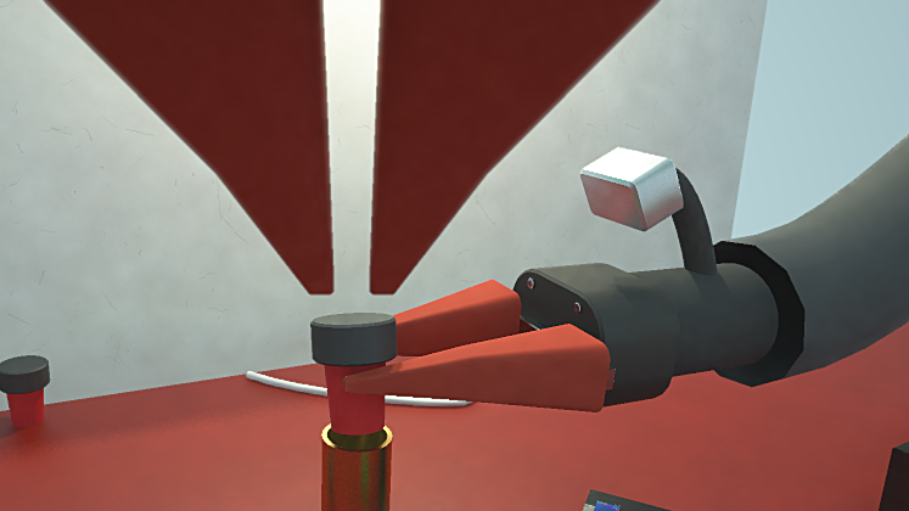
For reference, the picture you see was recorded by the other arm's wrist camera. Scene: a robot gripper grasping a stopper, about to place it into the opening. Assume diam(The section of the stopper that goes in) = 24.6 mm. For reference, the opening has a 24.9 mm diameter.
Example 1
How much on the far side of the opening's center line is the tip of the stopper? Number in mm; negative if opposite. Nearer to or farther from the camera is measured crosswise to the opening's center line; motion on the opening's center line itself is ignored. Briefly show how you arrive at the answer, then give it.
Bottom at x=357, y=426, opening at x=357, y=434
Gap along the axis ≈ 4.2 mm
Pushed straight in, it lands at x=357, y=436
Its miss has a component of 1.5 px to the near side
Scale that way ≈ 1.17 px/mm
Offset = 1.5 / 1.17 = 1.3 mm
So: -1.3

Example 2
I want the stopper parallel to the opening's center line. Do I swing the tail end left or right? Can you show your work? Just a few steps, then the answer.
Bottom at x=357, y=426
30 mm back along its center line: x=354, y=353
If it were straight, that would be at x=359, y=357
The difference has a component of 5.0 px left
At about 2.51 px/mm, that's 5.0 / 2.51 = 2.0 mm
Its tail end leans asin(2.0 / 30) = 4° that way, so its bottom points right
So: right

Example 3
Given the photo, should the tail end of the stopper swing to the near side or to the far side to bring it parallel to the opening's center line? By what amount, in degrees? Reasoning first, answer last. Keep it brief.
Bottom at x=357, y=426
30 mm back along its center line: x=354, y=353
If it were straight, that would be at x=359, y=357
The difference has a component of 5.1 px to the far side
At about 0.93 px/mm, that's 5.1 / 0.93 = 5.5 mm
Its tail end leans asin(5.5 / 30) = 11° that way, so its bottom points to the near side
So: near side, 11 deg

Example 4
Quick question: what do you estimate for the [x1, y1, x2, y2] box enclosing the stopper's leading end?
[331, 419, 384, 434]

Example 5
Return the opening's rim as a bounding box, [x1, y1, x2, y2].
[326, 420, 387, 449]

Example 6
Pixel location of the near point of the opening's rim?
x=356, y=449

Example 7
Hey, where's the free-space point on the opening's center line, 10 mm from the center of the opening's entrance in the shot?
x=357, y=412

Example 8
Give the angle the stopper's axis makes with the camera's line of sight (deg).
73 deg

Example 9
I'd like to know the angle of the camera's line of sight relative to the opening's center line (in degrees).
62 deg

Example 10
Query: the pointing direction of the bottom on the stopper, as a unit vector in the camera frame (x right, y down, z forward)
[0.04, 1.00, 0.07]
